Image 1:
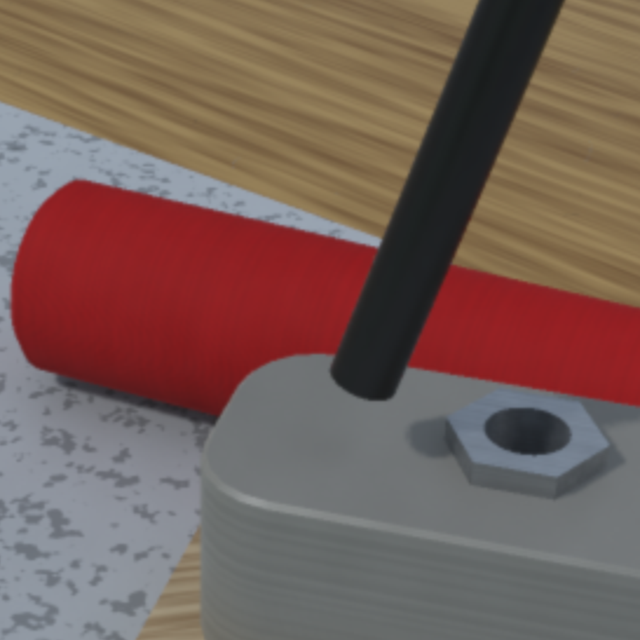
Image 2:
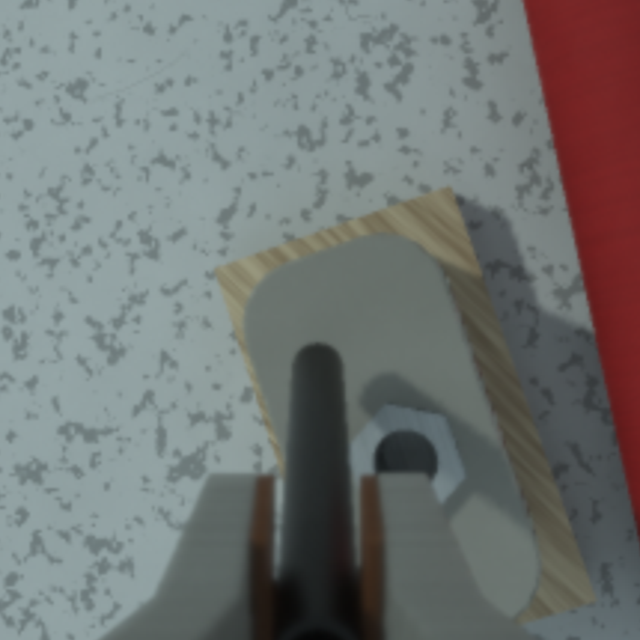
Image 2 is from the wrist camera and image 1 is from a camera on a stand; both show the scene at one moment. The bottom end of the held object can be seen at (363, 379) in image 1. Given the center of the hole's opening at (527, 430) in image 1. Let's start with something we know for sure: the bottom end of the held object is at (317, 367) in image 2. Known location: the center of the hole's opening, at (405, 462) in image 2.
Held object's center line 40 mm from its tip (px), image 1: (493, 67)
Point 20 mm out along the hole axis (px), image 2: (396, 477)
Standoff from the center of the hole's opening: 7.8 mm
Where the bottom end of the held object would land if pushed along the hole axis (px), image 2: (324, 366)
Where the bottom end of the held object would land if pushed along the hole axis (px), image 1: (359, 436)

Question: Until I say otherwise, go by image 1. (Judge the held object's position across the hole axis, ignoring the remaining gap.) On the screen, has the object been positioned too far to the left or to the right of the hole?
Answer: It has been positioned too far to the left.

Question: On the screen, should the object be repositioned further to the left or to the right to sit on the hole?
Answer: It should be repositioned further to the right.

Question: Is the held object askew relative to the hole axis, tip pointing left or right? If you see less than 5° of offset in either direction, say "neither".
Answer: Left

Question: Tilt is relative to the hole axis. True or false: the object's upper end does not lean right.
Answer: false

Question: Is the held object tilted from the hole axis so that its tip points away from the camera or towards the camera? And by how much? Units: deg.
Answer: 0°

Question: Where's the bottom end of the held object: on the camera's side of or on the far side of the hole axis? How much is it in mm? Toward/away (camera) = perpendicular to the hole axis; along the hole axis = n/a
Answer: Camera's side, 4.4 mm

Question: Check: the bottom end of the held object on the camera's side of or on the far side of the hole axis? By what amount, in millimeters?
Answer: Camera's side, 4.4 mm

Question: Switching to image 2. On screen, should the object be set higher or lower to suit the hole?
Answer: lower

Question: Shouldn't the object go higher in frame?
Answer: No
